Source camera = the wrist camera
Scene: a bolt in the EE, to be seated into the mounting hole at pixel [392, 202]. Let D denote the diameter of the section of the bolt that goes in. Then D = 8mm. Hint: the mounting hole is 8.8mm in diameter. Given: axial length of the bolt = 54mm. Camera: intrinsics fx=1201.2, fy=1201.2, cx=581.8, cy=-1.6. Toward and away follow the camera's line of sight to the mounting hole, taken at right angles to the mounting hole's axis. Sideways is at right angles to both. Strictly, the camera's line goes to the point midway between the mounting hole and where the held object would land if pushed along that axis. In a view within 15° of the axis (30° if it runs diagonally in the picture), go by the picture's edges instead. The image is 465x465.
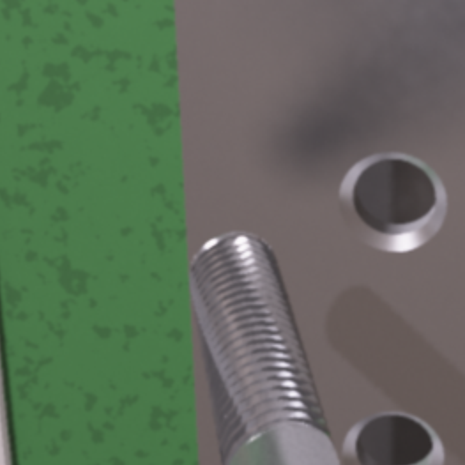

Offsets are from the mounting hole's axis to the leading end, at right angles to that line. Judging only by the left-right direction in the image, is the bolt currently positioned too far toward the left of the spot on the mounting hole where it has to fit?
Yes
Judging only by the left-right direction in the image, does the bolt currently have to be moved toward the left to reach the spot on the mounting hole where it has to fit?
No
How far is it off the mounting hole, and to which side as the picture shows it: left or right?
11.6 mm to the left
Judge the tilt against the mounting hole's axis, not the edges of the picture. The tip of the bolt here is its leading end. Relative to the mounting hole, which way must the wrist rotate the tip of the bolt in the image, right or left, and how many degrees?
Right, 21 degrees
